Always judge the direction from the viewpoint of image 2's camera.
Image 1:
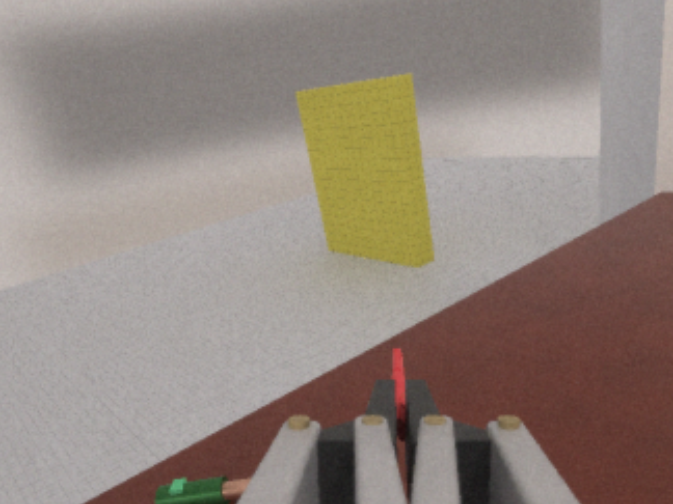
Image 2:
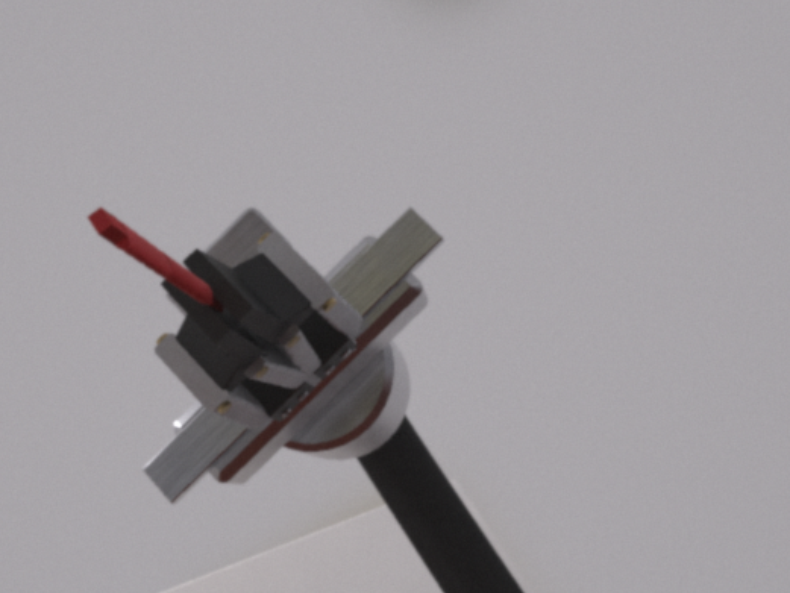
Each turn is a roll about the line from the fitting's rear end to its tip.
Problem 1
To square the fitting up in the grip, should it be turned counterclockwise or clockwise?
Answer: counterclockwise
